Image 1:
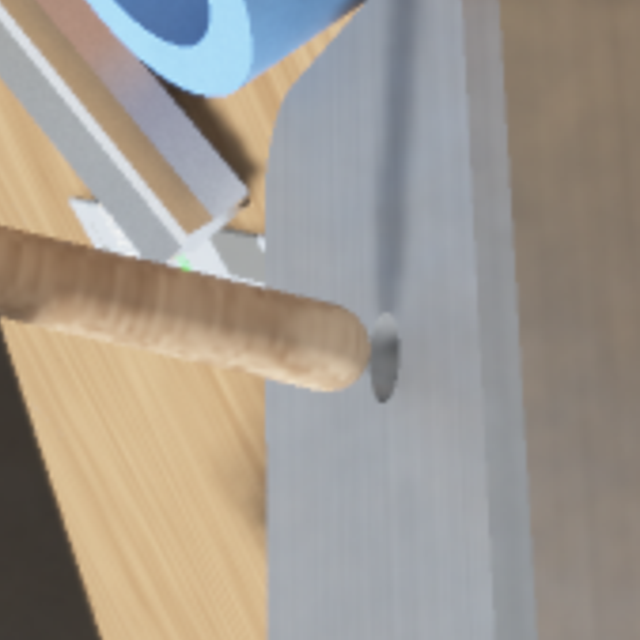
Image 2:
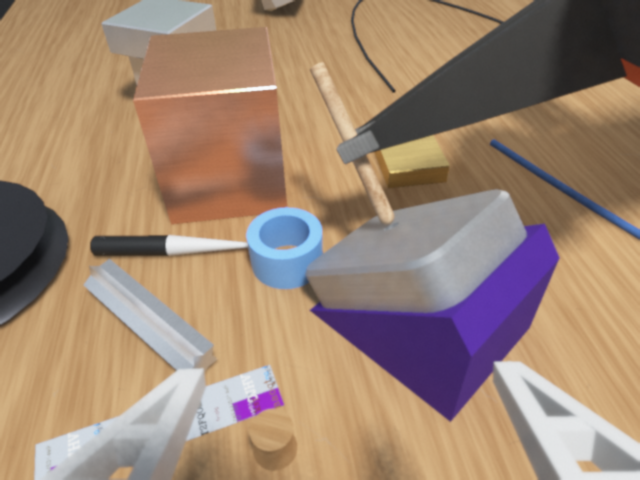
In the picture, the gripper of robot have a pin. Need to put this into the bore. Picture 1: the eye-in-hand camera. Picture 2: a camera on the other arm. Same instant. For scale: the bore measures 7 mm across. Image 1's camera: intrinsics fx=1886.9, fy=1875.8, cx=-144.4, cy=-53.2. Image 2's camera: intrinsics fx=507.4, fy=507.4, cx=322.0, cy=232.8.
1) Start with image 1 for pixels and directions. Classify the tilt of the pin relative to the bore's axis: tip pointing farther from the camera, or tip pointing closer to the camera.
farther

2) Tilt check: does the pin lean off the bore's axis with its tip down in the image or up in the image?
down

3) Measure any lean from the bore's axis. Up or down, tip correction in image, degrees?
Up 7°

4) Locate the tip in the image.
[365, 355]

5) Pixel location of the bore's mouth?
[384, 357]

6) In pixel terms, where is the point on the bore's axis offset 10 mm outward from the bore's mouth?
[256, 345]

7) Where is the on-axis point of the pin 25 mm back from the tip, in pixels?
[58, 284]

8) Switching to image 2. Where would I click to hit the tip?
[389, 223]

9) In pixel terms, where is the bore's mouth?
[391, 226]

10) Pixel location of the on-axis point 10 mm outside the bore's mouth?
[380, 206]

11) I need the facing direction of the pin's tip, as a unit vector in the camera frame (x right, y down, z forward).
[0.43, 0.90, 0.04]

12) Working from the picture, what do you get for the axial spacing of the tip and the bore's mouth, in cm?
0.1 cm

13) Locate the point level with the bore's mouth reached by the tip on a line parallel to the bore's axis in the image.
[391, 226]

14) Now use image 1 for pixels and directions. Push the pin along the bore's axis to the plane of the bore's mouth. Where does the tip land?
[384, 357]
